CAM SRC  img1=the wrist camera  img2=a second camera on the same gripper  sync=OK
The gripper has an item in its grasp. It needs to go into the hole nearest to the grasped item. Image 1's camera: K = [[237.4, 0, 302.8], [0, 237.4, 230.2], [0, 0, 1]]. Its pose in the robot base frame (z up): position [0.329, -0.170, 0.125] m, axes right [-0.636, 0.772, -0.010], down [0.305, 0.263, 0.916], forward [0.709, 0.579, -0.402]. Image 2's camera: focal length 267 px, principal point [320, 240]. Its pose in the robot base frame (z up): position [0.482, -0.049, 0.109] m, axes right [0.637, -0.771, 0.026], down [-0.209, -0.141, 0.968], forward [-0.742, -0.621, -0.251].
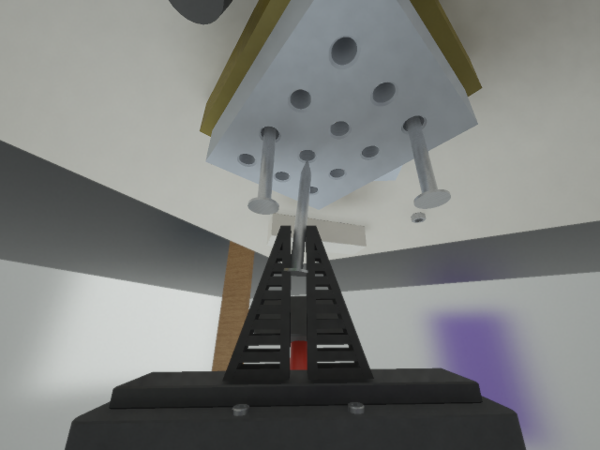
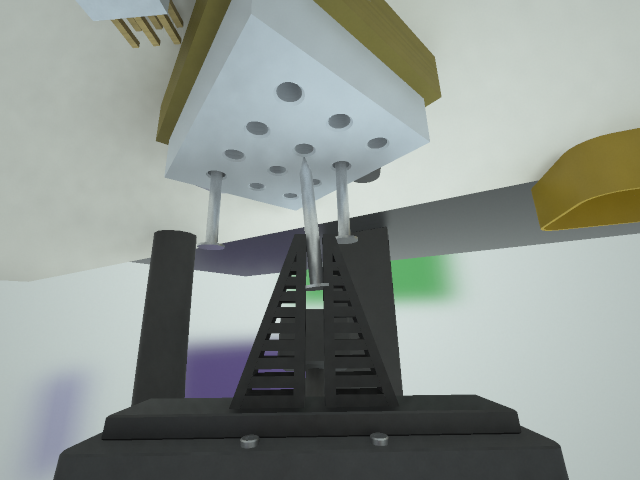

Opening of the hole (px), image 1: [307, 156]
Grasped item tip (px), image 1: [307, 160]
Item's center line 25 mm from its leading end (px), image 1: [302, 205]
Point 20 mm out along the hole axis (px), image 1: [307, 190]
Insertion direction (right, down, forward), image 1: [0.01, -0.92, 0.40]
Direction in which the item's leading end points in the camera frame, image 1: [0.09, -0.93, 0.36]
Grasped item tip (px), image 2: [304, 157]
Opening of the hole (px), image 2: [304, 150]
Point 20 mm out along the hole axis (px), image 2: [304, 193]
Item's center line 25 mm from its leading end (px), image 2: [309, 211]
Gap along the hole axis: 2.8 mm
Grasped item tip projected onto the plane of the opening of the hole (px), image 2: [304, 151]
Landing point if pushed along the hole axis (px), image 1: [307, 155]
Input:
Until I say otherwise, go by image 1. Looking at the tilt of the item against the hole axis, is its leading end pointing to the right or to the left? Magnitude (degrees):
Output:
Right, 5°
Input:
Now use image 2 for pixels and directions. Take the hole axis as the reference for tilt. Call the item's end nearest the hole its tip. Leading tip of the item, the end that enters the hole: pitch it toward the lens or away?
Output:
Toward the lens
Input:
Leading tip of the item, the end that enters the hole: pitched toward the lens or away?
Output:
Away
